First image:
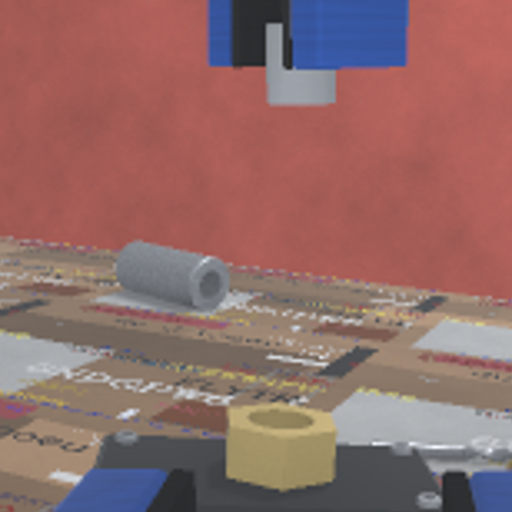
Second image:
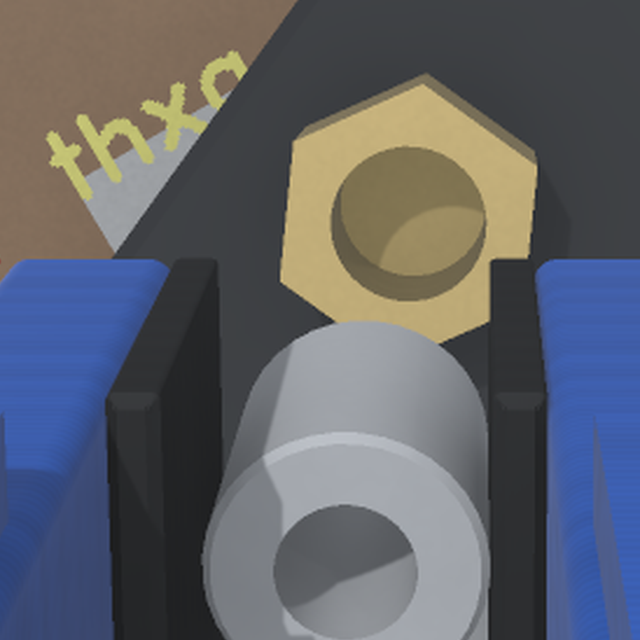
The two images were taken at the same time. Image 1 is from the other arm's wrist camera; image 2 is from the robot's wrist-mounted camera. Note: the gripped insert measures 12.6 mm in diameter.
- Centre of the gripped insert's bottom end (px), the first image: (301, 102)
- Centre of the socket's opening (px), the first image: (281, 419)
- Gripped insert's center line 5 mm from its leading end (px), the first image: (301, 75)
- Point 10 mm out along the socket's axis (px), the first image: (284, 369)
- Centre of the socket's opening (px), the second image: (408, 224)
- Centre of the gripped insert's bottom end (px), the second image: (364, 438)
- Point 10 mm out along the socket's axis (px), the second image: (403, 245)
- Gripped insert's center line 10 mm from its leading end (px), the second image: (352, 525)
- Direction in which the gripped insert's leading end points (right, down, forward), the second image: [0.00, -0.17, 0.99]
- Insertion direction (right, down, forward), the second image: [0.01, -0.04, 1.00]
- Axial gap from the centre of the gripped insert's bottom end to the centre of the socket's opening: 60 mm
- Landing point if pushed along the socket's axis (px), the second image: (409, 237)
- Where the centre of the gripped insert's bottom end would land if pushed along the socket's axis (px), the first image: (277, 420)
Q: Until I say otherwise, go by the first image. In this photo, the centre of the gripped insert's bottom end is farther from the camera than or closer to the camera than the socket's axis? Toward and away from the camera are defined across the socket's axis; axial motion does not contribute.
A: Closer
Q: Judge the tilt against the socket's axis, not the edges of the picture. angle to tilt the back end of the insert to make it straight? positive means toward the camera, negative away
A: -4.9°
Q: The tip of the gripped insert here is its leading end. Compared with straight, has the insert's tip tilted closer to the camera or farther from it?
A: Farther from the camera.
